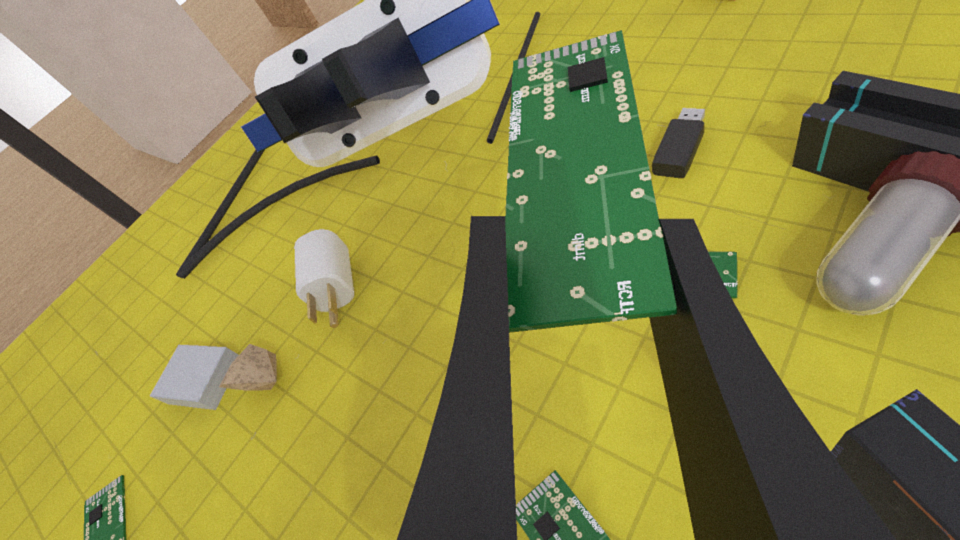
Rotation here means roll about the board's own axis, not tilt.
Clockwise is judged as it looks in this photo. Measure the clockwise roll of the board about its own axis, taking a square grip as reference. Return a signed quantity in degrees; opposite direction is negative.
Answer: -20
